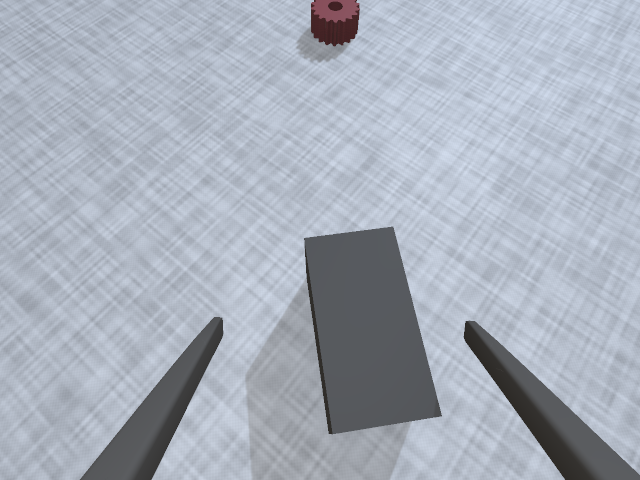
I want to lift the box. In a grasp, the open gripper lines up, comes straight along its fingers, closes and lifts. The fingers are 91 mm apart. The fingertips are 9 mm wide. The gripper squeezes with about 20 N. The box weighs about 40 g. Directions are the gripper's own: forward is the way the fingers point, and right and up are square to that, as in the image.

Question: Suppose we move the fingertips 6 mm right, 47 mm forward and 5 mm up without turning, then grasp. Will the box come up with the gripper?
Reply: Yes
